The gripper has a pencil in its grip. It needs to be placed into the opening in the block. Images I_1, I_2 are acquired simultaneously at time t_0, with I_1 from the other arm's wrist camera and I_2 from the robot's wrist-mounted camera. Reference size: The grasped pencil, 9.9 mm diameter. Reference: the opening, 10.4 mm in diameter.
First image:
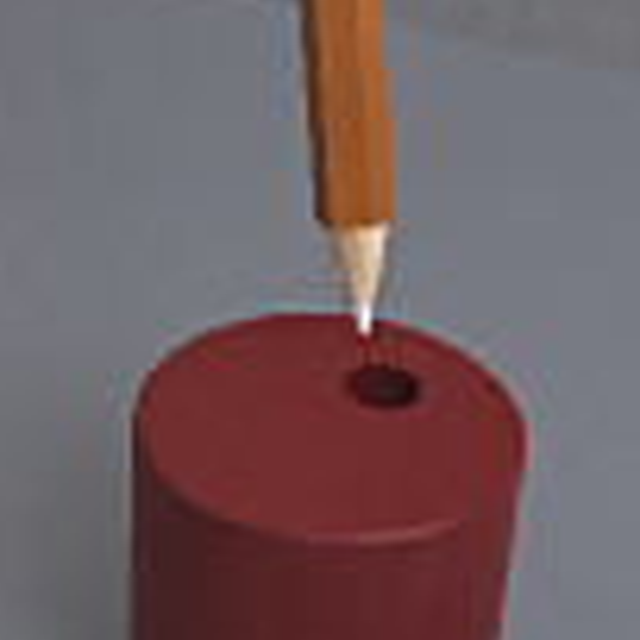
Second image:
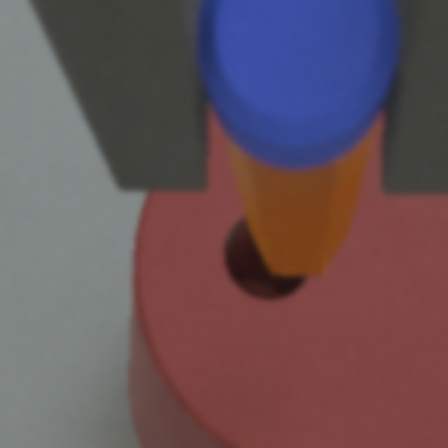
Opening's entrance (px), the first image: [381, 386]
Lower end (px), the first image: [362, 331]
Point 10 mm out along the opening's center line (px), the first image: [388, 321]
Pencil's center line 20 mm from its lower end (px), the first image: [351, 178]
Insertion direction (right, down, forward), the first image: [-0.05, 0.86, 0.51]
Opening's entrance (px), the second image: [268, 255]
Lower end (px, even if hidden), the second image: [299, 247]
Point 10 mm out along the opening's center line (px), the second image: [278, 221]
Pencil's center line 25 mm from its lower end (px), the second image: [299, 214]
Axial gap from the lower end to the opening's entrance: 9 mm
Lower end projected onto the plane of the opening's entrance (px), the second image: [289, 275]
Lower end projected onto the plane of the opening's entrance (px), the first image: [357, 388]

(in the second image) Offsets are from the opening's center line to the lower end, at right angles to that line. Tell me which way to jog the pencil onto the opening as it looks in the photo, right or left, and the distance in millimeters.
Left, 3 millimeters

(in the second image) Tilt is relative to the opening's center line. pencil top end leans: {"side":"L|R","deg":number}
{"side":"L","deg":2.8}

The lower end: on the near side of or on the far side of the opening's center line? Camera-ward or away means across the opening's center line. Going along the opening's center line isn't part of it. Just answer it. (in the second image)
Near side

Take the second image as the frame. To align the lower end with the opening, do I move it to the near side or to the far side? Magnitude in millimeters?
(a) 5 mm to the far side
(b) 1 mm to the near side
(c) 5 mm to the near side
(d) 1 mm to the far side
d

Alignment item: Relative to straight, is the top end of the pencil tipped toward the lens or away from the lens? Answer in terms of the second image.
The top end is tipped 15.9° toward the lens.

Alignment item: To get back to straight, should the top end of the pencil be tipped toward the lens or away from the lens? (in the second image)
The top end should be tipped 15.9° away from the lens.

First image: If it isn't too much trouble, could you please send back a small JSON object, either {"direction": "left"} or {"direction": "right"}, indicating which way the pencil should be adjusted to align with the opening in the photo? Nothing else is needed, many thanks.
{"direction": "right"}
